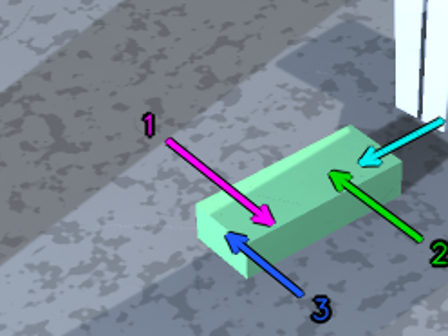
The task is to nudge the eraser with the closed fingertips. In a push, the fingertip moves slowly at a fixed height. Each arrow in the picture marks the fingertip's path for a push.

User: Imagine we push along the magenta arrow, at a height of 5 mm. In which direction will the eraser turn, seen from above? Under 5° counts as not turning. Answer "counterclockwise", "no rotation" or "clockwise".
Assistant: counterclockwise

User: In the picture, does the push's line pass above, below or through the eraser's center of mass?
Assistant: Below it

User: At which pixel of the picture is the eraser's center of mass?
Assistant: [300, 199]

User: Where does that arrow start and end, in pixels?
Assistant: From [169, 141] to [270, 222]
